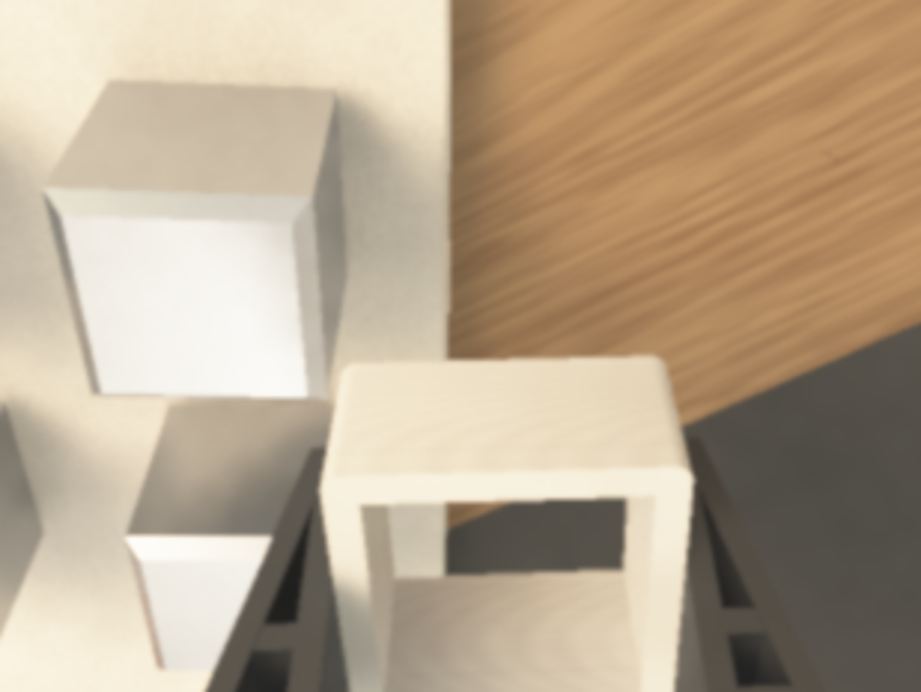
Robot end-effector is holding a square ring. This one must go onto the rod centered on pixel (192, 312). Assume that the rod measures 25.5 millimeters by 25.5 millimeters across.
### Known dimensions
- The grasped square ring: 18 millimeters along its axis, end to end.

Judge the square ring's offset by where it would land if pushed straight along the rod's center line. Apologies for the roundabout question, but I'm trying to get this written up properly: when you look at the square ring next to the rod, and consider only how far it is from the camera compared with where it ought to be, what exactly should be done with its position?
Move it closer to the camera
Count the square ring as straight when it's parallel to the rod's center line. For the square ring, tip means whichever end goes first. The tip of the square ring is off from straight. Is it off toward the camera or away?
away
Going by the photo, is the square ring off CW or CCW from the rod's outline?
It's off 3° CCW.
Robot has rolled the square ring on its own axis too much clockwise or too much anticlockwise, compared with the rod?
anticlockwise
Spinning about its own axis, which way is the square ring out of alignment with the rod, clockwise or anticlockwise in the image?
It's out anticlockwise.
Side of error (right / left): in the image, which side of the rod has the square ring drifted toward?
Right
